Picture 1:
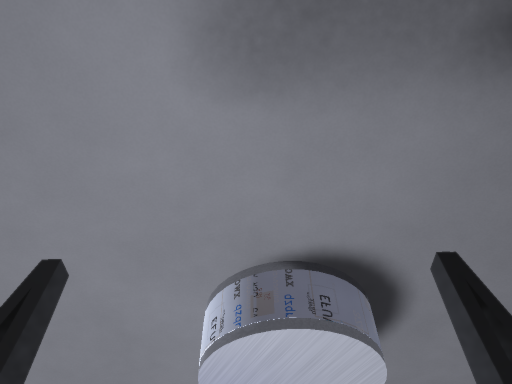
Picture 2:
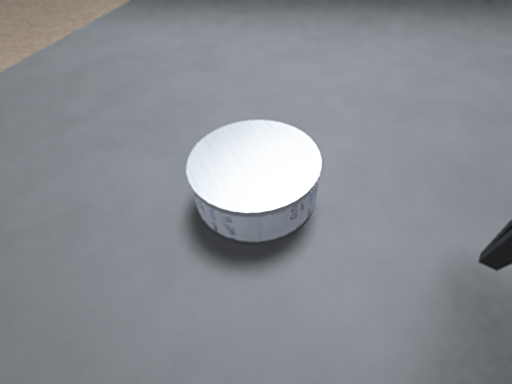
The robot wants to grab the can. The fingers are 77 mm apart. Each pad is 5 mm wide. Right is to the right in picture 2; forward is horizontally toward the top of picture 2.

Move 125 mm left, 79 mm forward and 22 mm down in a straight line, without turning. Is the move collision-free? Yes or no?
Yes
